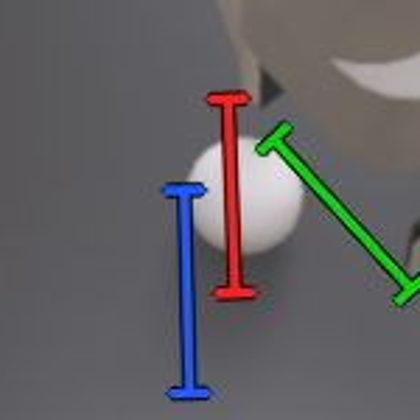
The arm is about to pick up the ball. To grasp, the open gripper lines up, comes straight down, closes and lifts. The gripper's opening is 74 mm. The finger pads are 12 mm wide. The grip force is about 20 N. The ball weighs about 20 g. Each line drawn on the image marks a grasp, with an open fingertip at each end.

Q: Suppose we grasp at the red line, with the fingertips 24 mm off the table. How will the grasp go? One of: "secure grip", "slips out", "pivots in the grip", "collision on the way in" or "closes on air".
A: secure grip
